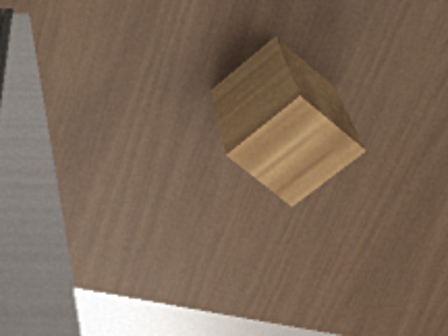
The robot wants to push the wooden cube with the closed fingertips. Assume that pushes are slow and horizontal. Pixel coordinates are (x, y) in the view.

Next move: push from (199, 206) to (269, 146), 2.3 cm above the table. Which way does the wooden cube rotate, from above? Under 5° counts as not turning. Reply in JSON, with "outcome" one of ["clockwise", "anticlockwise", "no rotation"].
{"outcome": "no rotation"}
